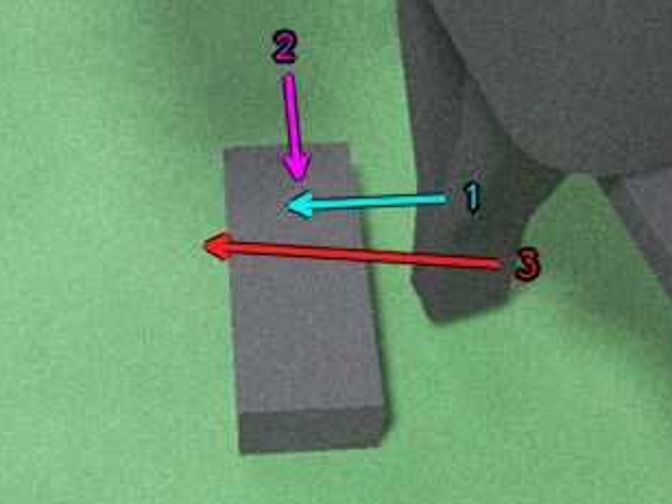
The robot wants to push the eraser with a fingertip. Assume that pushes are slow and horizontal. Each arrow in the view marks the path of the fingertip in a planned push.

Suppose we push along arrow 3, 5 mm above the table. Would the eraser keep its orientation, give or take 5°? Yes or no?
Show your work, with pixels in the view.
The push goes from (496, 263) to (208, 245).
In the view, it goes mostly left.
The center of mass is at (296, 289). Projected to the push's height, it's at (296, 295).
The push's line passes above the center of mass.
Pushing left, above the center of mass, turns it counterclockwise.
Answer: No
